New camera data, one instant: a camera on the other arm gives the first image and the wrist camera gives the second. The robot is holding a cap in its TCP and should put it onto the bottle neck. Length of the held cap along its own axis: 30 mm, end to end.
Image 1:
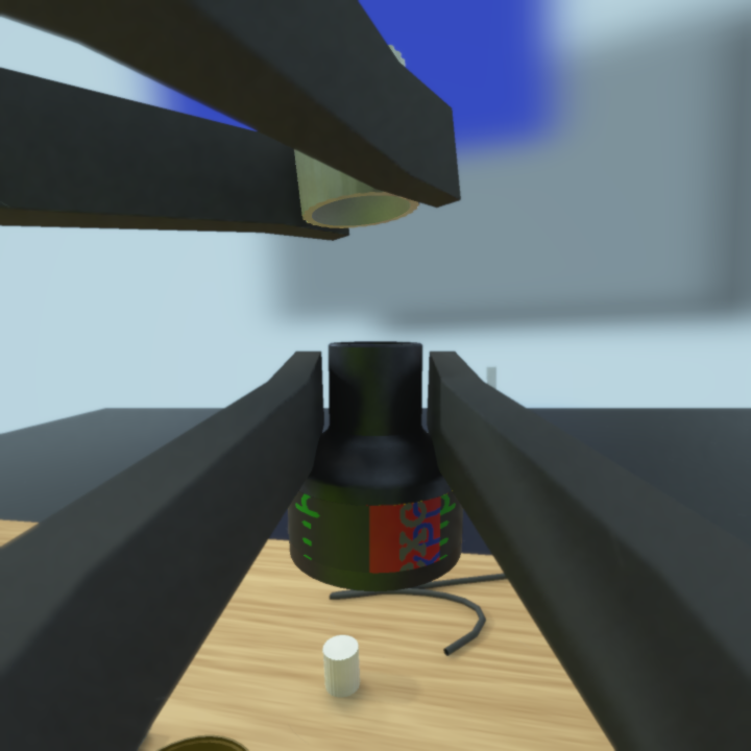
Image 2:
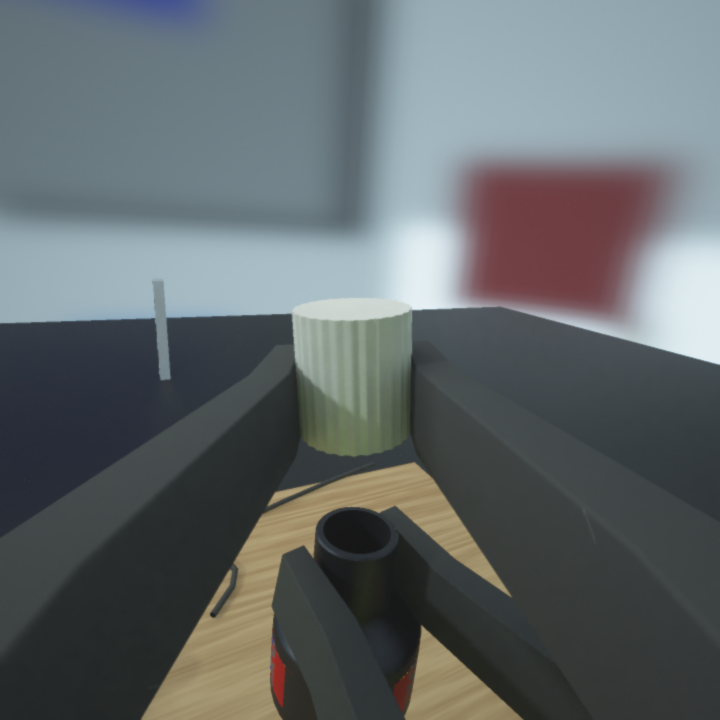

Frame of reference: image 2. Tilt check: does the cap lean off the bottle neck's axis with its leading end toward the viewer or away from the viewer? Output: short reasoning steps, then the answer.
If it were straight, the cap would be seen about 66° from end-on
It's seen about 64° from end-on
Its back end leans 66 - 64 = 2° toward the viewer, so its leading end points away from the viewer
Answer: Away

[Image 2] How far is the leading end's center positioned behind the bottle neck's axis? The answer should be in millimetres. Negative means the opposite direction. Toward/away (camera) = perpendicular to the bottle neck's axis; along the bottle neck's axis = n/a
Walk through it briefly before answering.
Image 2: leading end at [355, 428], bottle neck at [357, 530]
Image 1: leading end at [361, 212], bottle neck at [375, 343]
Let g be the gap along the axis, d the offset away from image 2's camera, and s the offset to the right in image 2
s ≈ -3.1 mm
In image 2 it looks 22.9 mm out along the axis: 0.8 g + 0.59 d + 0.01 s = 22.9
In image 1 it looks 29.5 mm out along the axis: 1.0 g + 0.03 d - 0.03 s = 29.5
Solving: g = 29.4 mm, d = -1.1 mm
Answer: -1.1

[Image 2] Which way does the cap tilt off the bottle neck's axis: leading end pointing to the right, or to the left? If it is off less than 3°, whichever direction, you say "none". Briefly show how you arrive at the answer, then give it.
Leading end at [355, 428]
20 mm back along its center line: [353, 349]
If it were straight, that would be at [363, 348]
The difference has a component of 9.9 px to the left
At about 4.35 px/mm, that's 9.9 / 4.35 = 2.3 mm
Its back end leans asin(2.3 / 20) = 7° that way, so its leading end points to the right
Answer: Right
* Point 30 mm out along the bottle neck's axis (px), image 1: [375, 208]
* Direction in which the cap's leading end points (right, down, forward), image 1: [0.11, 0.99, 0.07]
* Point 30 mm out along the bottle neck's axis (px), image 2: [368, 425]
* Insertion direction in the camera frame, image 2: [-0.09, 0.96, 0.26]
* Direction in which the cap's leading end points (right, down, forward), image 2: [0.02, 0.95, 0.30]
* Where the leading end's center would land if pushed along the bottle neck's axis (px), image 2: [345, 532]
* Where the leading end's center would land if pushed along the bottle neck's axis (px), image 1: [361, 342]

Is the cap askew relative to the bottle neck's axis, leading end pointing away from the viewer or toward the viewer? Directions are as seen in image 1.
Toward

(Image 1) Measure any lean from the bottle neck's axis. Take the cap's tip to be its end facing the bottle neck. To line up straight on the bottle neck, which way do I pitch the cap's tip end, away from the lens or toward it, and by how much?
Away from the lens, 3°

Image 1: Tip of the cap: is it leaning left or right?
Right.
